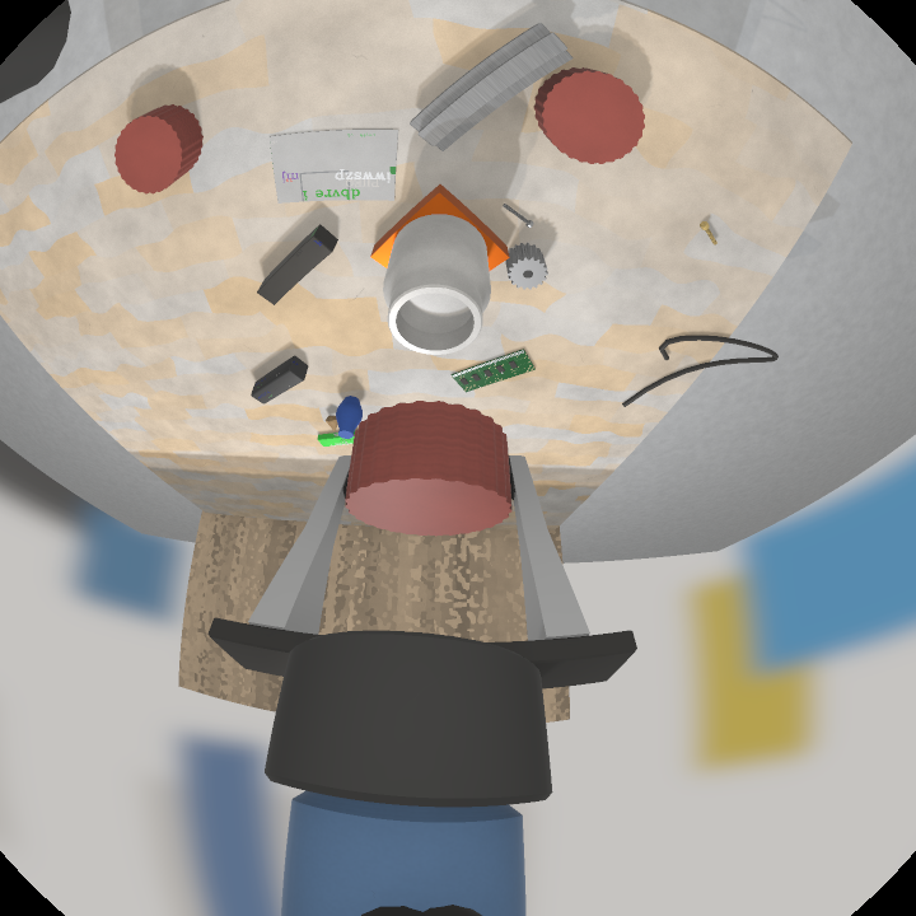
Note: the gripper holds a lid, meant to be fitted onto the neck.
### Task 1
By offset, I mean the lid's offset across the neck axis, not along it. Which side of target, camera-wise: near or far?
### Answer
Near.
